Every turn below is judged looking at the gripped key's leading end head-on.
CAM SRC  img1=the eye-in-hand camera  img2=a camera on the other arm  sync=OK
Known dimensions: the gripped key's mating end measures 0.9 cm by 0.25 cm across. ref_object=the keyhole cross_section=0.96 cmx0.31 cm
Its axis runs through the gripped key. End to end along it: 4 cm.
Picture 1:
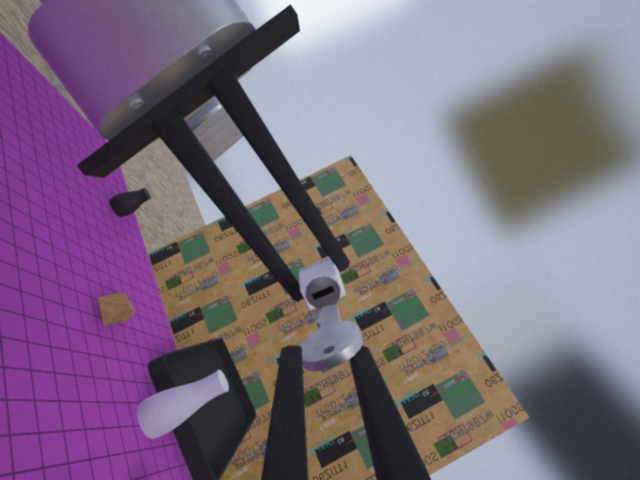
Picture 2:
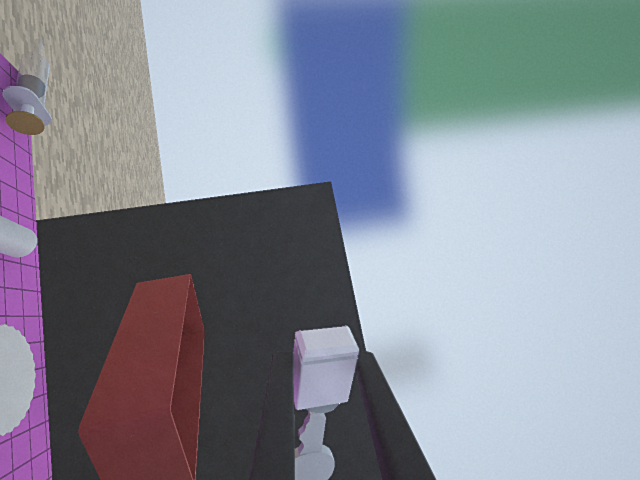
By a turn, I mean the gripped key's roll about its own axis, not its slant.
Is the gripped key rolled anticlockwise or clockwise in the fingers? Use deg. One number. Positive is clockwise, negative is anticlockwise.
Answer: 25.4

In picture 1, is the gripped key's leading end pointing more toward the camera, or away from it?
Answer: Away

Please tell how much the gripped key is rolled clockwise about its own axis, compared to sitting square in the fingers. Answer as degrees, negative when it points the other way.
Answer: 25.4

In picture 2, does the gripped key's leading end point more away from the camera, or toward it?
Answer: Toward
